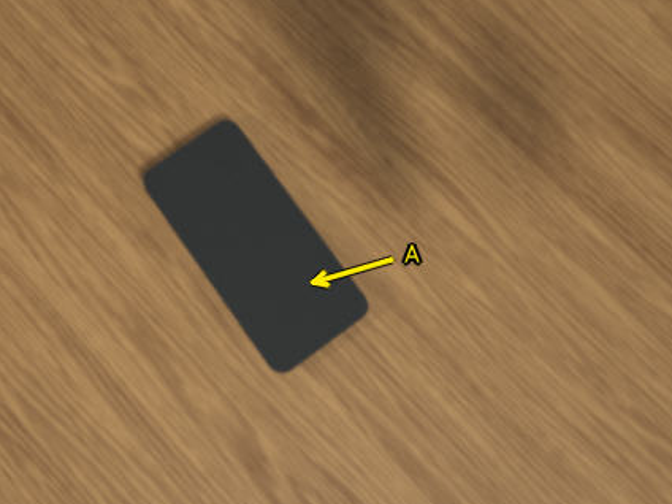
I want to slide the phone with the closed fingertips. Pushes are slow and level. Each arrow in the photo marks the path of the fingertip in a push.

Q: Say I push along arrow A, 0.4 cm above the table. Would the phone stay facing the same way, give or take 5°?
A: No

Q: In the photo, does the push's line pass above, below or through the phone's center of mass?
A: Below it

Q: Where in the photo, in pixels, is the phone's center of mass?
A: (253, 242)

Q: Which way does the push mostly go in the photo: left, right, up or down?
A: left

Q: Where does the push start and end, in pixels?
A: From (391, 259) to (313, 282)
